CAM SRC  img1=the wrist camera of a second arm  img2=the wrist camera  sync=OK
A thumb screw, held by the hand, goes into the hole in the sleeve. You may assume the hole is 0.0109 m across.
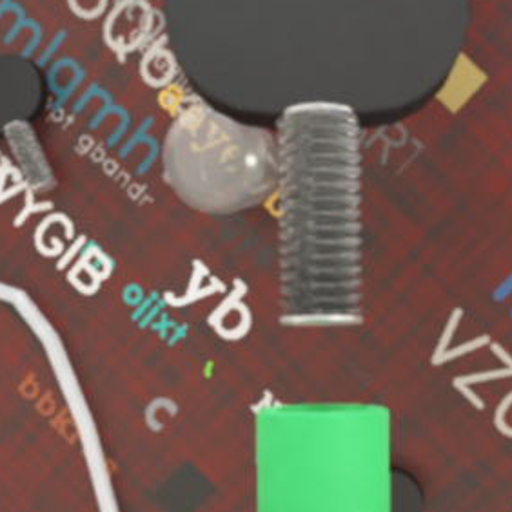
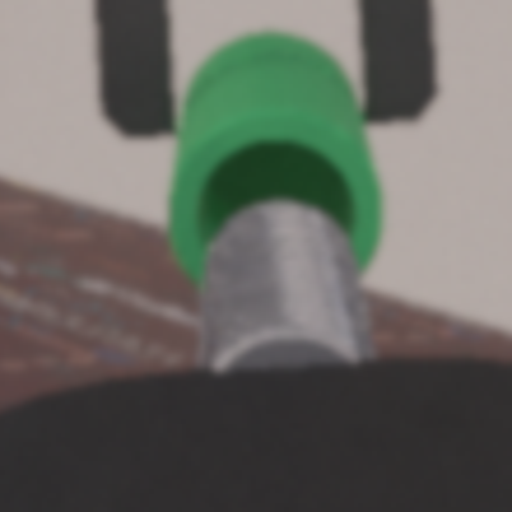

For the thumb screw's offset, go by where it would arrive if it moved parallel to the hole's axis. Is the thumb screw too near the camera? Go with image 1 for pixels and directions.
No
